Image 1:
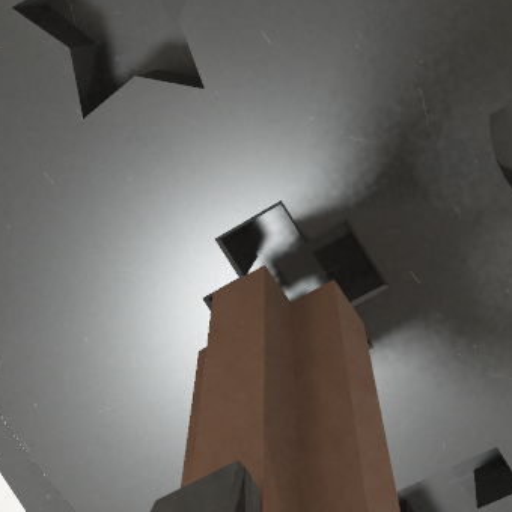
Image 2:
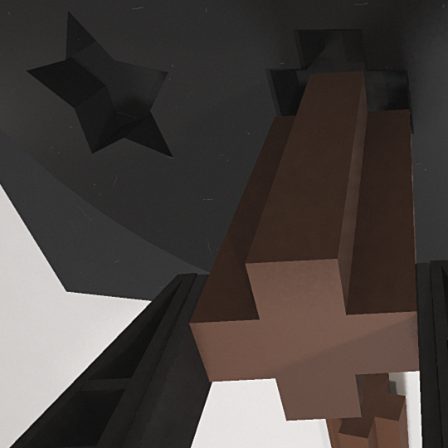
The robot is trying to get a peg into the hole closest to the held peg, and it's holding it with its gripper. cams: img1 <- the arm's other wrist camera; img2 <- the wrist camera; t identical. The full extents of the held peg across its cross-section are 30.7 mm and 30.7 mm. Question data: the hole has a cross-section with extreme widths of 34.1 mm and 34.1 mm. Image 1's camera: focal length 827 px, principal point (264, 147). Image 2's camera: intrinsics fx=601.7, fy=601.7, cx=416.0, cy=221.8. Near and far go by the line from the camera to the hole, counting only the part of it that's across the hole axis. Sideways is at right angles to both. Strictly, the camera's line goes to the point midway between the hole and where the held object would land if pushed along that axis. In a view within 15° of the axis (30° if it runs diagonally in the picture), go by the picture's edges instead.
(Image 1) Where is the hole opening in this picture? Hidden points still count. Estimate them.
(293, 292)

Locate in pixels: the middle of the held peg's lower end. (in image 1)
(280, 337)

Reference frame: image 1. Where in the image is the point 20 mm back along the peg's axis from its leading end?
(282, 404)

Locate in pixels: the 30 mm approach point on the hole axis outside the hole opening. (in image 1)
(265, 355)

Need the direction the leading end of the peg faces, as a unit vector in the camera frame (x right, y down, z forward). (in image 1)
[0.00, -0.36, 0.93]

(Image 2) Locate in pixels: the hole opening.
(339, 101)

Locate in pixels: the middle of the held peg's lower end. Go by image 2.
(345, 136)

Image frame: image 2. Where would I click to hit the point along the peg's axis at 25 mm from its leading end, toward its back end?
(335, 191)

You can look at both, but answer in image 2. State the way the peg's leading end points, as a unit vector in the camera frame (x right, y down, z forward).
[-0.02, -0.56, 0.83]

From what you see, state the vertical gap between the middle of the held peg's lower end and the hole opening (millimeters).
10

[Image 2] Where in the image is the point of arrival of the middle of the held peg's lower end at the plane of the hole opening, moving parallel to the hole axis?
(358, 115)

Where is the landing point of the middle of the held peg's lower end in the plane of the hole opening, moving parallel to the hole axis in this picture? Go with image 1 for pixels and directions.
(289, 317)

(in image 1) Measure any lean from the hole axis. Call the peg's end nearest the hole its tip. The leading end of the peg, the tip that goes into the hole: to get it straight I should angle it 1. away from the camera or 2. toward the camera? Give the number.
1

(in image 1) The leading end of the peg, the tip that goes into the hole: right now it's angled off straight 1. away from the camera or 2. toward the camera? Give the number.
2

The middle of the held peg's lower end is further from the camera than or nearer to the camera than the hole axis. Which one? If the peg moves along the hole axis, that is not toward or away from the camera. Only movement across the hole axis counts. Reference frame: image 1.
Further

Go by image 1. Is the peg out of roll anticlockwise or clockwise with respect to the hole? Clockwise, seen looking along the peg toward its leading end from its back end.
Clockwise

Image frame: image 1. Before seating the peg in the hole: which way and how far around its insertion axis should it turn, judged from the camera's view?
counterclockwise 2°
